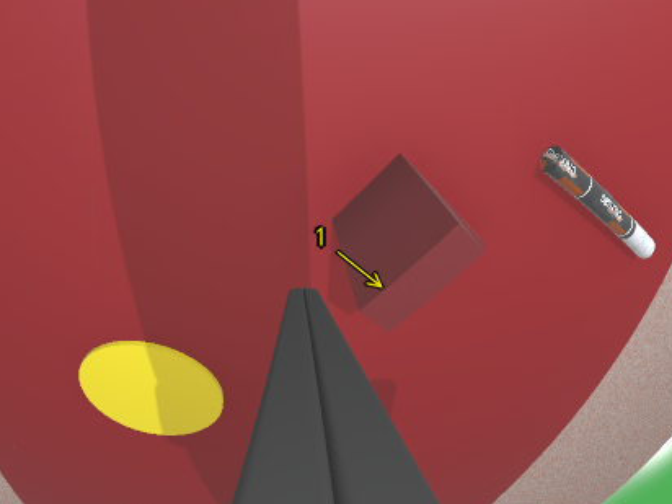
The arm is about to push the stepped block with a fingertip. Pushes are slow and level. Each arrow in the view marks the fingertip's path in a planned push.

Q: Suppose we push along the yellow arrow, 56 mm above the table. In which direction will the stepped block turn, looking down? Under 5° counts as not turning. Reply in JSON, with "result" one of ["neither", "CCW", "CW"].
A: {"result": "CCW"}
